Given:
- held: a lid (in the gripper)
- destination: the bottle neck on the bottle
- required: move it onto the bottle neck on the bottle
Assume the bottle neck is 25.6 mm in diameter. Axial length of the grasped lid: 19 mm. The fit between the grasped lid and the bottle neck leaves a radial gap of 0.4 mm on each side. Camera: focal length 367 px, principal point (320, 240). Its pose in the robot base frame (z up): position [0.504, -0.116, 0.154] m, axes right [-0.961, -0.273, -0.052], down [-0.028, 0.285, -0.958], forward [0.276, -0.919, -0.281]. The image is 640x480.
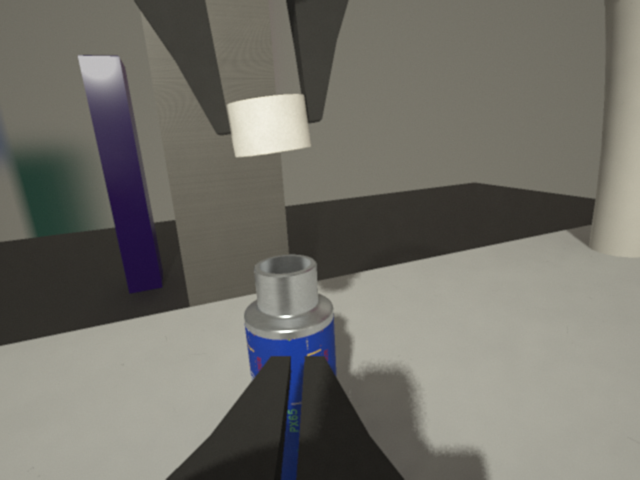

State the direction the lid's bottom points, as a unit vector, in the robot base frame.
[-0.08, -0.03, -1.00]
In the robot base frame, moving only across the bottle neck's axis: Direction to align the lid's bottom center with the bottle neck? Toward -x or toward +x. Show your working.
Move to the right ≈ 0.8 mm, along [-0.92, -0.39, 0.00]
Move away from the viewer ≈ -9.2 mm, along [0.39, -0.92, 0.00]
x: 0.8 × -0.92 + -9.2 × 0.39 = -4.3 mm
Final answer: -x
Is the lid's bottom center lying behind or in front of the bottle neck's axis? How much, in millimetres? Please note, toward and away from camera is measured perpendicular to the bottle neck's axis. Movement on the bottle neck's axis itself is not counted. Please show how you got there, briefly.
Bottom at (273, 151), bottle neck at (285, 264)
Gap along the axis ≈ 44.8 mm
Pushed straight on, it lands at (282, 257)
Its miss has a component of 7.1 px away from the viewer
Scale that way ≈ 0.78 px/mm
Offset = 7.1 / 0.78 = 9.1 mm
Final answer: Behind, 9.1 mm
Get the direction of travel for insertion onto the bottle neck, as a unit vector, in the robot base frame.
[0.00, 0.00, -1.00]
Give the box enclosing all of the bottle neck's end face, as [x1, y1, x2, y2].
[255, 254, 314, 275]
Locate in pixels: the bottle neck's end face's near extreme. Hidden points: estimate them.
(286, 275)
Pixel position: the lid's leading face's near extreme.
(273, 153)
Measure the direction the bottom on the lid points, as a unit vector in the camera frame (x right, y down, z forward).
[0.14, 0.95, 0.28]
